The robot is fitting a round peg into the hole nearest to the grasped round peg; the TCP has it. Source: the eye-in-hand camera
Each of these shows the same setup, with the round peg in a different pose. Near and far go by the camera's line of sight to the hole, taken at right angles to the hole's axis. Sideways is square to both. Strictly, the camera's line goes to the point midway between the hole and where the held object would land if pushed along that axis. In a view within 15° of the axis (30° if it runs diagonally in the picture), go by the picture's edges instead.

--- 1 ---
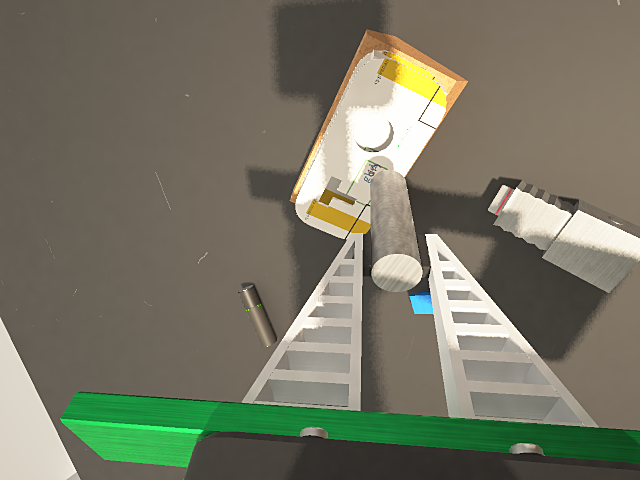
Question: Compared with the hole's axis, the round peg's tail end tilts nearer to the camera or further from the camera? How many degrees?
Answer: 1° nearer
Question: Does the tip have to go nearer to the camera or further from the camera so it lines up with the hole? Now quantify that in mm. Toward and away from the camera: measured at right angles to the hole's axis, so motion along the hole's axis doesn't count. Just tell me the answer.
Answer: 9.6 mm nearer
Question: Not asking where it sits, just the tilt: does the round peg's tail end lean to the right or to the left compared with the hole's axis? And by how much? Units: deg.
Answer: 0°

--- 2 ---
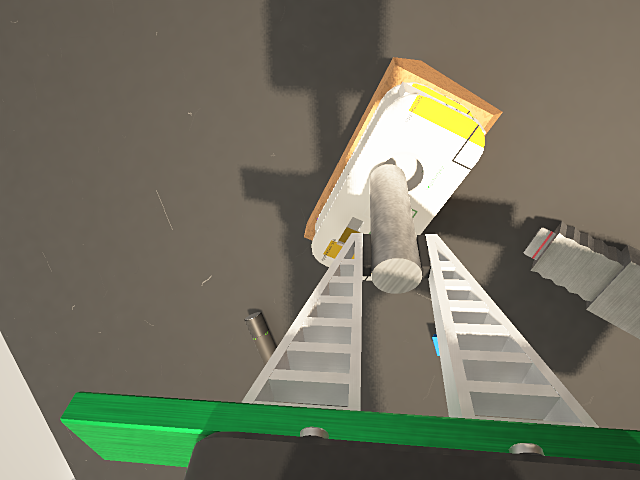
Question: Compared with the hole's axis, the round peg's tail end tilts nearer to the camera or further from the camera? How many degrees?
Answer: 2° further
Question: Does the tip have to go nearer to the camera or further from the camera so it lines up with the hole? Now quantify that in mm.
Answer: 1.4 mm further

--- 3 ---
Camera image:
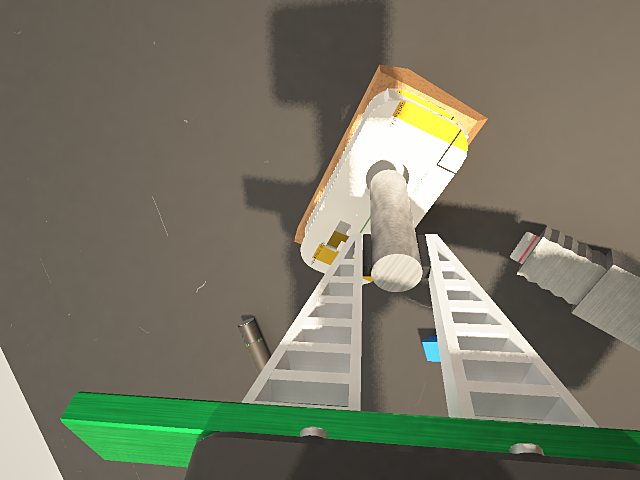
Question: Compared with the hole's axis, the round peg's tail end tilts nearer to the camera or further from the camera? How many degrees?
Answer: 0°
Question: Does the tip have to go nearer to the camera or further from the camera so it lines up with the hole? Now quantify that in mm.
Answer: 0.0 mm
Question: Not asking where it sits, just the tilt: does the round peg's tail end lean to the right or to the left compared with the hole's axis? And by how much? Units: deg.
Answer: 0°

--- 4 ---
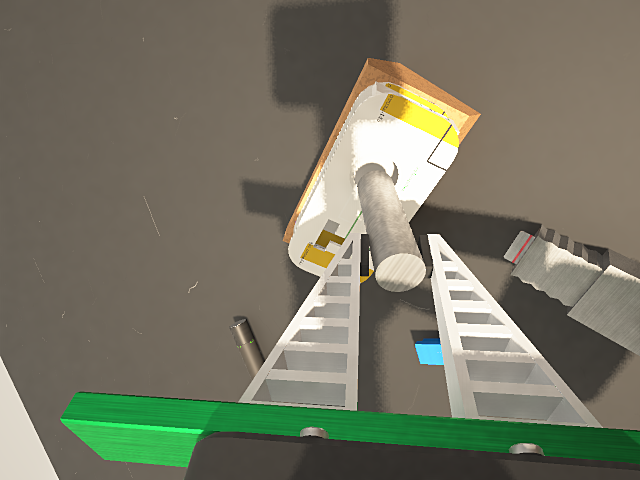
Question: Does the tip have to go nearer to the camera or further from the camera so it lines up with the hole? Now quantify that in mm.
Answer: 3.6 mm nearer
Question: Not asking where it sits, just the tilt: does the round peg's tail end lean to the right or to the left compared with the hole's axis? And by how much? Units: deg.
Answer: 7° right

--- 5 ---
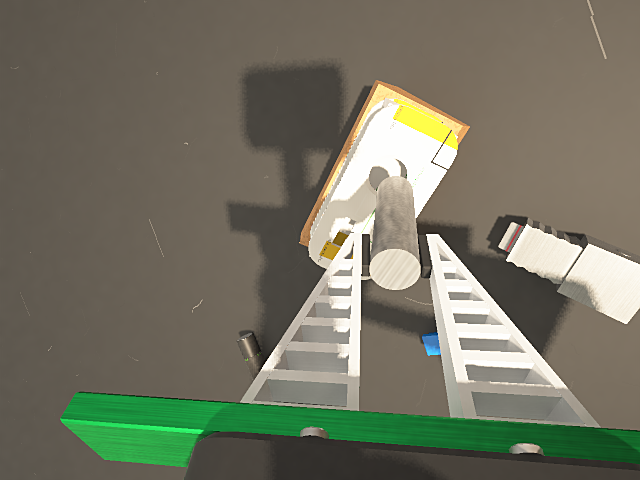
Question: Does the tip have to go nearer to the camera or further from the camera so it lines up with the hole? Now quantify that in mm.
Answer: 2.4 mm further
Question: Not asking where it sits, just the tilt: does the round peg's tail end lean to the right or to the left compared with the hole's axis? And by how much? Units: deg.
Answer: 8° left
